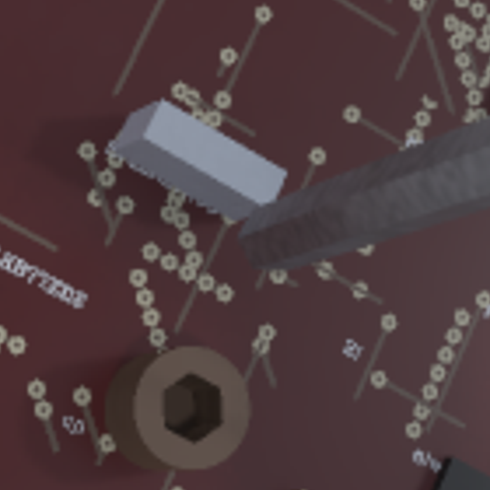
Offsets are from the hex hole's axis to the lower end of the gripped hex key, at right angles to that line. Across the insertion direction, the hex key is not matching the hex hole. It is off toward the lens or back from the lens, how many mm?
Back from the lens, 4 mm.
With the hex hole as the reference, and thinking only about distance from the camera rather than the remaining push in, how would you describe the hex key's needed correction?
Closer to the camera
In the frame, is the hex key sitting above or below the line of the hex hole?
Above
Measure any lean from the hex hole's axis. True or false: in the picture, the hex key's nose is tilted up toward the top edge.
False
